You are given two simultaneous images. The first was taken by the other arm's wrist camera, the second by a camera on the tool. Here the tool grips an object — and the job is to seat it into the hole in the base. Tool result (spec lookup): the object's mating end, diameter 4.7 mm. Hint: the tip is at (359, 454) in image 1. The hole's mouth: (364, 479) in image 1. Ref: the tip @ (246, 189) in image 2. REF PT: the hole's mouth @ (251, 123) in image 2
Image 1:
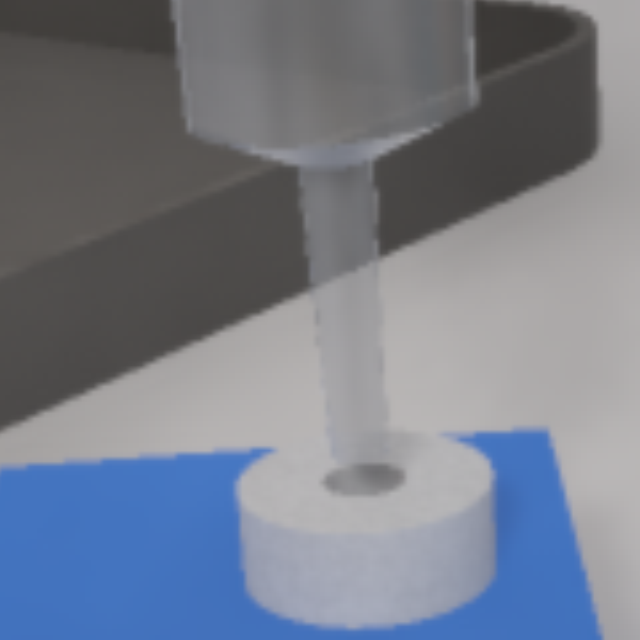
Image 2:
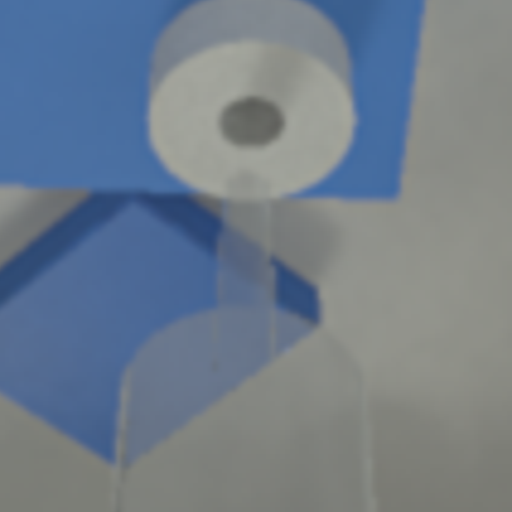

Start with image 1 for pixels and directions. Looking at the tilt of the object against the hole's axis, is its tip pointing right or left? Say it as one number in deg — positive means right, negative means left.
1
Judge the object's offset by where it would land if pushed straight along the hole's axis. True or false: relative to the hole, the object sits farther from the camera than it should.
False
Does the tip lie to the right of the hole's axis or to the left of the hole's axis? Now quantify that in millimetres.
0 mm
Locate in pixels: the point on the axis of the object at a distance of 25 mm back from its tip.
(327, 72)
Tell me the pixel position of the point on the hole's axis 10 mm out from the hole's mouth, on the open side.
(355, 340)
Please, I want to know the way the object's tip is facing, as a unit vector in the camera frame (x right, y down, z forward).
[0.10, 0.89, 0.44]
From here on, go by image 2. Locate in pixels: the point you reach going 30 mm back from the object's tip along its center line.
(242, 480)
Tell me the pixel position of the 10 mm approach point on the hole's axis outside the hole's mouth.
(252, 207)
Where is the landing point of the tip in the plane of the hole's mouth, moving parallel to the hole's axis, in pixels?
(246, 159)
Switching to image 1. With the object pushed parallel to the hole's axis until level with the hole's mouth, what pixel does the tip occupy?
(363, 504)
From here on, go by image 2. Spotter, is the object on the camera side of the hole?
No
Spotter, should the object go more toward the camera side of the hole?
Yes
